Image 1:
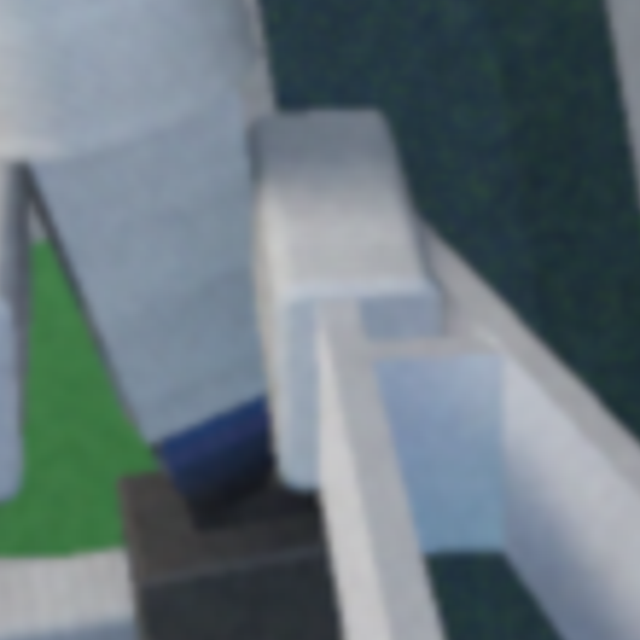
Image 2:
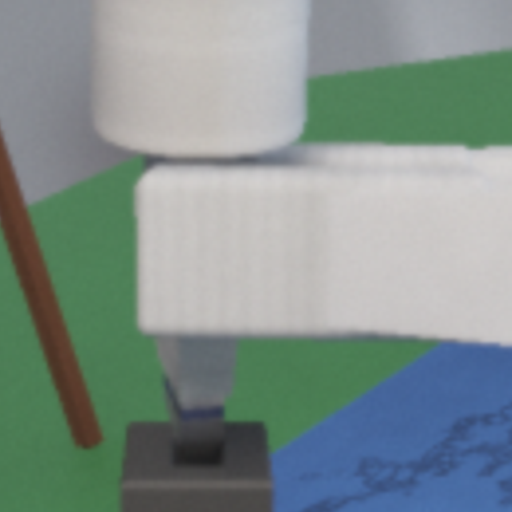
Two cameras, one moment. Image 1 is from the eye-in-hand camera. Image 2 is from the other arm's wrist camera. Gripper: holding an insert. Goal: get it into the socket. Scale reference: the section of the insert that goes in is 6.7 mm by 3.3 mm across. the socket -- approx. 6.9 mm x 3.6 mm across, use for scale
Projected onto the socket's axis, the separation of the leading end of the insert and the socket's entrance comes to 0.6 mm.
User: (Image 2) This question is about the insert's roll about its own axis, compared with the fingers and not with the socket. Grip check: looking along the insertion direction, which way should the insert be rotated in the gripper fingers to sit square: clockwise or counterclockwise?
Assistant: Clockwise
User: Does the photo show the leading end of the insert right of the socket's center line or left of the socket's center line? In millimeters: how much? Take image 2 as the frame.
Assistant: 0.3 mm left
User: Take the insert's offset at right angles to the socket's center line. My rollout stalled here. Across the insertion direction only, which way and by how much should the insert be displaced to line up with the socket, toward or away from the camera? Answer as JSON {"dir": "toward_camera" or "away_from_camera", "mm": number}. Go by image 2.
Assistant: {"dir": "away_from_camera", "mm": 1.3}
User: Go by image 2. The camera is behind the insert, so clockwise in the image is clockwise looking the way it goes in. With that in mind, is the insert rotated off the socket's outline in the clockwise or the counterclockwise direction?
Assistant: It's rotated off in the counterclockwise direction.
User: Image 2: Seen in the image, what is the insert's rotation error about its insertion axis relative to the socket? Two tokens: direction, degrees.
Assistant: anticlockwise 12
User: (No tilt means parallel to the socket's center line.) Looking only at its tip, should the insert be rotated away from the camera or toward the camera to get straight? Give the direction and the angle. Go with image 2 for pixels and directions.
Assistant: Toward the camera, 8°
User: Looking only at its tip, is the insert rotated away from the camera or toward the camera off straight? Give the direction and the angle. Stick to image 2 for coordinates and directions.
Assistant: Away from the camera, 8°
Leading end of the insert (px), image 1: [229, 494]
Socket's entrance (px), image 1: [253, 502]
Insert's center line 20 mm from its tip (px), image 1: [140, 185]
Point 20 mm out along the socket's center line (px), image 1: [214, 180]
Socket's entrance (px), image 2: [196, 449]
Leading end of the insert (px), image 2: [193, 447]
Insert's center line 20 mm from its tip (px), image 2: [195, 201]
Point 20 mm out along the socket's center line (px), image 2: [196, 196]
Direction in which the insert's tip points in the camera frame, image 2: [-0.01, 0.92, 0.39]
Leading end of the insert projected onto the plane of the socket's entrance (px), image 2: [193, 454]
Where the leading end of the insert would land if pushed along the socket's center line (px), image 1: [231, 503]
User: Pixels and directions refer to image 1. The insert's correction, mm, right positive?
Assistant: 1.3 mm
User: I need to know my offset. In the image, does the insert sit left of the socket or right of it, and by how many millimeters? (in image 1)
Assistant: Left of it, 1.3 mm
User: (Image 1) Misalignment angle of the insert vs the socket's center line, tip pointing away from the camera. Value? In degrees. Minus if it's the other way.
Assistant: 1
